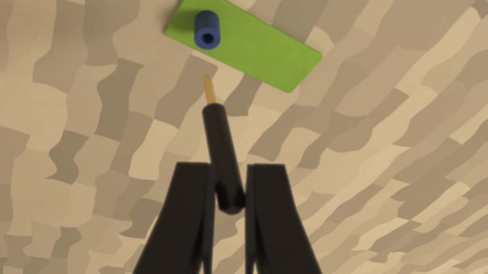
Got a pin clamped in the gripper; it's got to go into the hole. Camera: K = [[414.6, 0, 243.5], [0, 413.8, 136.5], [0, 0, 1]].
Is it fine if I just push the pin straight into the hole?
Not yet. Tilt the pin's tail end 7° left, pivoting on its tip. Move the pin 1 mm right. Then slide it straight in.
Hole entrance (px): (207, 39)
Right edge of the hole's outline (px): (213, 39)
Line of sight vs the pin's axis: 40°
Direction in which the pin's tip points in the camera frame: [-0.19, -0.74, 0.65]

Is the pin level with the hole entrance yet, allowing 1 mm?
No
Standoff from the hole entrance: 25 mm
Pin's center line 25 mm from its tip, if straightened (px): (206, 116)
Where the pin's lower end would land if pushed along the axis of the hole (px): (205, 38)
